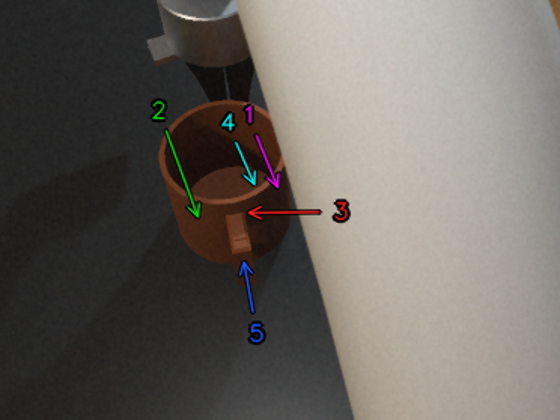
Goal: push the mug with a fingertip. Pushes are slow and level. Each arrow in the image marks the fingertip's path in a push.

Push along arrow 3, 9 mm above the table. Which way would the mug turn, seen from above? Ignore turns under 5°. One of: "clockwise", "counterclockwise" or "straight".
straight
